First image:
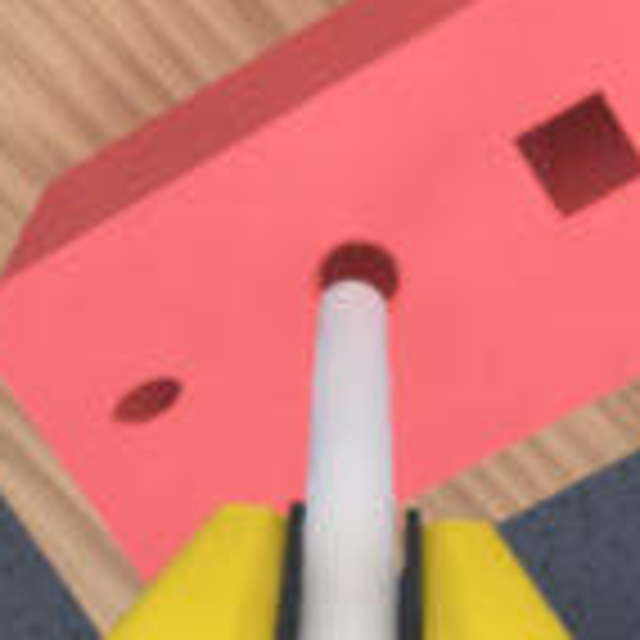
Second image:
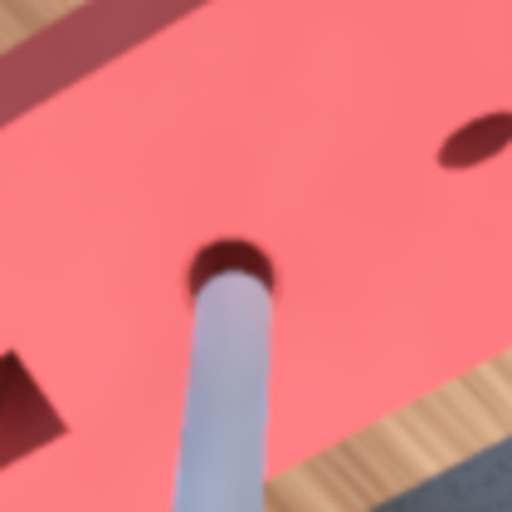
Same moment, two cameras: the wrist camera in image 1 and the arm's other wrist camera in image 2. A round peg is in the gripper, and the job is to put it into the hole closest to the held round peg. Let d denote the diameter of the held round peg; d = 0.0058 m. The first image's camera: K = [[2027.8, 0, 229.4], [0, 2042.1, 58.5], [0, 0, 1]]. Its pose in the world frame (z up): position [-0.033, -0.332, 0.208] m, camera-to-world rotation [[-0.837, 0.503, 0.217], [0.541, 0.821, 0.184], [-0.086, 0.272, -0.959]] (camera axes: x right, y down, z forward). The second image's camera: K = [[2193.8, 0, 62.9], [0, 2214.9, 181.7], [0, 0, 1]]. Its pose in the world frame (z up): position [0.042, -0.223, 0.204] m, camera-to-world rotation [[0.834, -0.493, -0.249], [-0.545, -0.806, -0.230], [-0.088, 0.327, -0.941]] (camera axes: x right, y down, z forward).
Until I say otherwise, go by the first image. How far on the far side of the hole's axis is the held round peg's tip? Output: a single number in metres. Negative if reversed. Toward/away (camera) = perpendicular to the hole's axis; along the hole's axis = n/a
0.0005
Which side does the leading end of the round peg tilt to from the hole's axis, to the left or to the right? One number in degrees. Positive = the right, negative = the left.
-1
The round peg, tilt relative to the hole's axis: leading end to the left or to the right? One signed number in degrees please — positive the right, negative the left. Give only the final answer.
-1
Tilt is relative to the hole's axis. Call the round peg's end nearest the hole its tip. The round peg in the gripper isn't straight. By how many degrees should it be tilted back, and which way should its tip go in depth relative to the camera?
4°, tip toward the camera
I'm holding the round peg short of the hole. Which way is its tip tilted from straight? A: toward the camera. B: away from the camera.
B
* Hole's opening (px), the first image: (358, 281)
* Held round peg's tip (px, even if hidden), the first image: (352, 311)
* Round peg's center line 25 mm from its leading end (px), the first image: (350, 424)
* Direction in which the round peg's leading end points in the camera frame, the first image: [0.06, -0.21, 0.98]
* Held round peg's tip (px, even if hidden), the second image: (234, 304)
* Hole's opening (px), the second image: (231, 282)
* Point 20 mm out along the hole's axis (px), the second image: (226, 387)
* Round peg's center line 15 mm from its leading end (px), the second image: (226, 398)
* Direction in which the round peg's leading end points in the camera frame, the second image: [0.11, -0.39, 0.91]
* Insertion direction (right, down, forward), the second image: [0.09, -0.33, 0.94]
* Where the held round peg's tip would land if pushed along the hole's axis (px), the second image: (235, 276)
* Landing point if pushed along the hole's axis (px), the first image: (354, 286)
